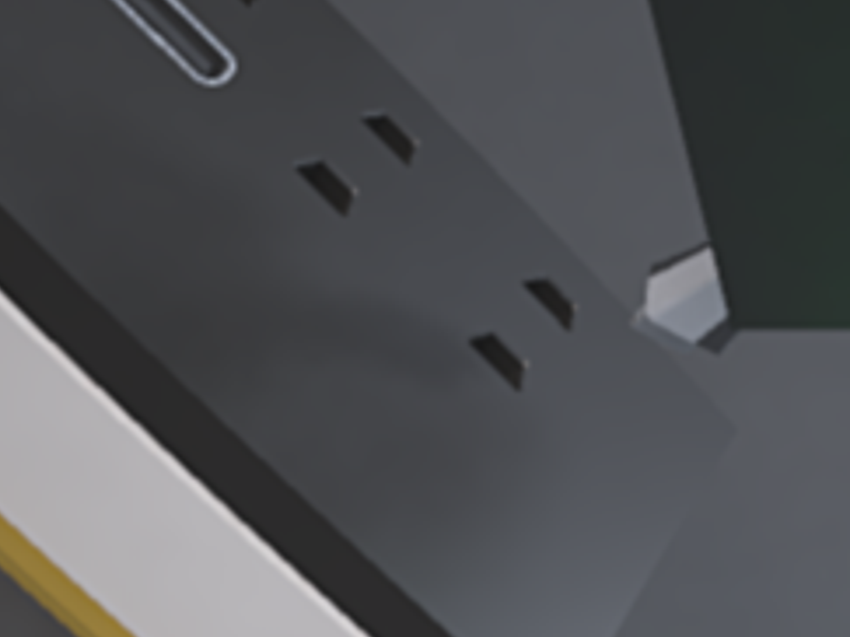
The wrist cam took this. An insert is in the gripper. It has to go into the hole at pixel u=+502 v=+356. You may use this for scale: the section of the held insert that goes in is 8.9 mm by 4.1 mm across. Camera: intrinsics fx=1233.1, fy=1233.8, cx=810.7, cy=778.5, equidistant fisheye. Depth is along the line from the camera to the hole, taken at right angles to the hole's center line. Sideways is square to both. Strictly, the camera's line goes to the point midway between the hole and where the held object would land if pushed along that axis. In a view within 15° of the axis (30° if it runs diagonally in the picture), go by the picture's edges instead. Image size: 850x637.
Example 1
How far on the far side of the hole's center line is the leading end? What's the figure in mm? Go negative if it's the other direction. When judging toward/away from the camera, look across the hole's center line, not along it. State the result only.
8

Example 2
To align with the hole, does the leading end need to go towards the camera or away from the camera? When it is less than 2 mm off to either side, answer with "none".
Towards

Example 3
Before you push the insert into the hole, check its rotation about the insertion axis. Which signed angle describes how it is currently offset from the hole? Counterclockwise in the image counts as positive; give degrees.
+26°

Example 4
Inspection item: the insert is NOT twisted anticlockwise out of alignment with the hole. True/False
False
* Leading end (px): (659, 328)
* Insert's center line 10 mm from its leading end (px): (713, 290)
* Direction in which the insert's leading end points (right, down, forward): [-0.71, 0.20, 0.68]
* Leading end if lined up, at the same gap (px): (579, 293)
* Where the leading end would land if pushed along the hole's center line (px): (578, 385)
